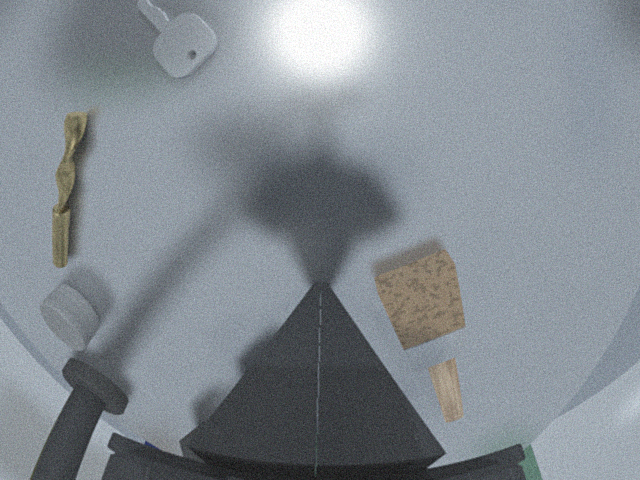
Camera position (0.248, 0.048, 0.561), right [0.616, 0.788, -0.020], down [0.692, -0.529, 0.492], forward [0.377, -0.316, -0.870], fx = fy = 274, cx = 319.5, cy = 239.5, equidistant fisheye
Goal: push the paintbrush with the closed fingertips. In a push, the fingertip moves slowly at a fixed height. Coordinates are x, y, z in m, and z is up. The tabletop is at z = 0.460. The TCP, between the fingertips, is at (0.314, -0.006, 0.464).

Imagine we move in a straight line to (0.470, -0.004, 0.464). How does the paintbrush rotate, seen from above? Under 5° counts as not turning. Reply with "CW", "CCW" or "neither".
neither
